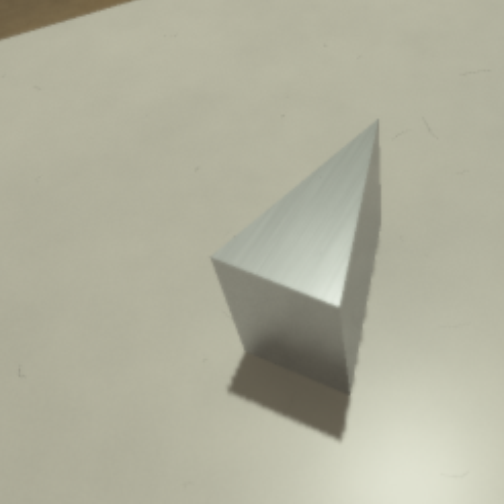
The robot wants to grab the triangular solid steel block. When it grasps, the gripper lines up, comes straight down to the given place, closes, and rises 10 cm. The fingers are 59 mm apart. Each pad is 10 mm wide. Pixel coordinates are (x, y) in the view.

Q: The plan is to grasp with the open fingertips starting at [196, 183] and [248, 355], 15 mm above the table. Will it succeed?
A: No
